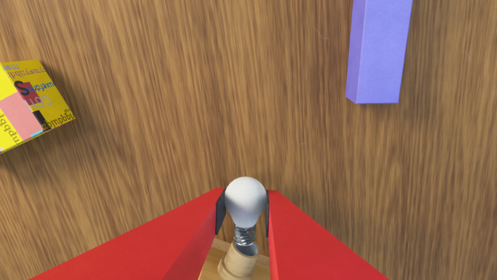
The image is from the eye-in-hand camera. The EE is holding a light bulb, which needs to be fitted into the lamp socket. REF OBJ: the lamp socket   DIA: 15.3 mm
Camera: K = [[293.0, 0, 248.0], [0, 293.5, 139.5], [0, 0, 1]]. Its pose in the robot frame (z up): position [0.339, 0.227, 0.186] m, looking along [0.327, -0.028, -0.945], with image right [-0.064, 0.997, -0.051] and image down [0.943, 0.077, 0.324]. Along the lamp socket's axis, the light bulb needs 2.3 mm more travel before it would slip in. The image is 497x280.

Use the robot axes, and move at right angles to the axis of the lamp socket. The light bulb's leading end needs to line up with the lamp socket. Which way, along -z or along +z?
+z
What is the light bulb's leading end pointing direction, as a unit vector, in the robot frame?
[1.00, 0.04, -0.01]
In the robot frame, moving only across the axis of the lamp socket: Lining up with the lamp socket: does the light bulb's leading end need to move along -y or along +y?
+y
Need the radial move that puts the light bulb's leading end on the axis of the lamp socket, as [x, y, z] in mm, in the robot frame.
[0.7, 2.1, 3.0]
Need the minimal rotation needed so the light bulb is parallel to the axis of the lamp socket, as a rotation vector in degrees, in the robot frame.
[0, -1, -20]
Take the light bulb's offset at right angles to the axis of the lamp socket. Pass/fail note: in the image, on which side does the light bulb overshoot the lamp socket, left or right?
Left
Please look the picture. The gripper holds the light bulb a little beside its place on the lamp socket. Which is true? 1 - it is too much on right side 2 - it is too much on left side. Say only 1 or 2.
2
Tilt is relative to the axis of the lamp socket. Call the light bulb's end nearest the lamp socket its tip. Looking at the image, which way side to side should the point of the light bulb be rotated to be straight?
Left
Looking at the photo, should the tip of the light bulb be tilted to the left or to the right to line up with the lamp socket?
To the left.
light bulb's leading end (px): [244, 239]
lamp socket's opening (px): [246, 246]
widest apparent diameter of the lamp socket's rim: 25 px
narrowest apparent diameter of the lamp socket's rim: 15 px
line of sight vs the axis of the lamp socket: 53 degrees
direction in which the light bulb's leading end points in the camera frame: [-0.02, 0.94, 0.34]
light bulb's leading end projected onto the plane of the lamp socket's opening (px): [243, 242]
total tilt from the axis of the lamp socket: 20 degrees
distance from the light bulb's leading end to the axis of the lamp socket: 0.0038 m
